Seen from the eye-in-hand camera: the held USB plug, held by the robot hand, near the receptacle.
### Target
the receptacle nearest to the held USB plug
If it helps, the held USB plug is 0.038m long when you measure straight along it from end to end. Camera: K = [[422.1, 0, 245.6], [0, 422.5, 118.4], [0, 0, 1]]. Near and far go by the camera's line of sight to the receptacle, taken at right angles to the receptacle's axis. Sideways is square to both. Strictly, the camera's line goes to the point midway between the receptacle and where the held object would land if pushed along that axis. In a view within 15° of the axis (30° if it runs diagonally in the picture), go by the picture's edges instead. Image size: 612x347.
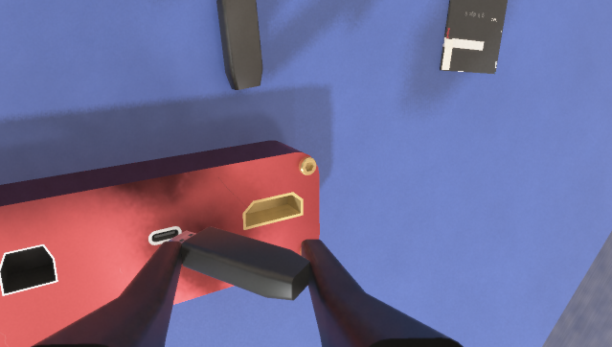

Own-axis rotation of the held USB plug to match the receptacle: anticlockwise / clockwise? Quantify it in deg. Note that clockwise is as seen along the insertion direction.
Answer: anticlockwise, 2 degrees
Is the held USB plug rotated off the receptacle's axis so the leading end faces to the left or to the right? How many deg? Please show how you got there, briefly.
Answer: Leading end at (177, 238)
30 mm back along its center line: (270, 269)
If it were straight, that would be at (216, 299)
The difference has a component of 64.0 px to the right
At about 4.55 px/mm, that's 64.0 / 4.55 = 14.1 mm
Its rear end leans asin(14.1 / 30) = 28° that way, so its leading end points to the left
So: left, 28 degrees
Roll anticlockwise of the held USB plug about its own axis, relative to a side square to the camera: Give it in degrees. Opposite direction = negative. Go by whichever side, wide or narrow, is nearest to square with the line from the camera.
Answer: 34
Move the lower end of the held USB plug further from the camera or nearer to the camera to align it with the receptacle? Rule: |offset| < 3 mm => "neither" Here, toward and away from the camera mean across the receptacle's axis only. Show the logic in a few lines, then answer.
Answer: Leading end at (177, 238), receptacle at (165, 235)
Gap along the axis ≈ 15.7 mm
Pushed straight in, it lands at (163, 217)
Its miss has a component of 16.2 px nearer to the camera
Scale that way ≈ 2.86 px/mm
Offset = 16.2 / 2.86 = 5.7 mm
So: further
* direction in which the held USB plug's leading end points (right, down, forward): [-0.82, -0.08, 0.56]
